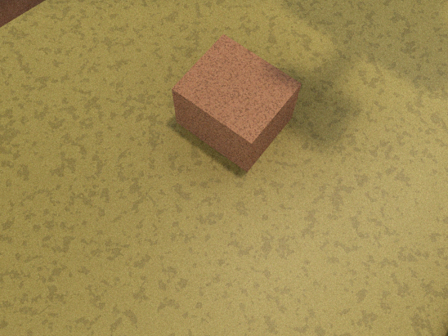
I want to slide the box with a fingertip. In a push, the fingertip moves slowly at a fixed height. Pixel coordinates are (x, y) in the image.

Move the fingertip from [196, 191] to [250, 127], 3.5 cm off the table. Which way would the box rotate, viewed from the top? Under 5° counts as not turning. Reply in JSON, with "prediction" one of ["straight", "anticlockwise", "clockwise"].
{"prediction": "anticlockwise"}
